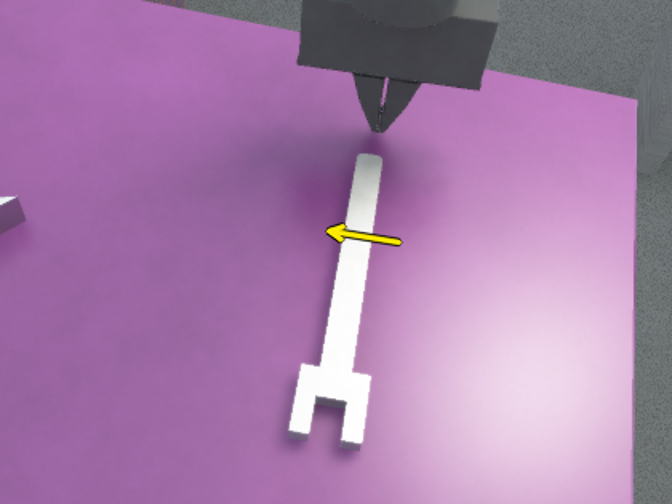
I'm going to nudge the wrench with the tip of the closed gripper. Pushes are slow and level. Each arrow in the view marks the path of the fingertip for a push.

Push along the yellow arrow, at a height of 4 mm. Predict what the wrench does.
It slides, and turns counterclockwise by about 20° (seen from above).

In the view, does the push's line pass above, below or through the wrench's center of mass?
Above it

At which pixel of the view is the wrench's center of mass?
[348, 294]

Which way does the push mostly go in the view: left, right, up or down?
left
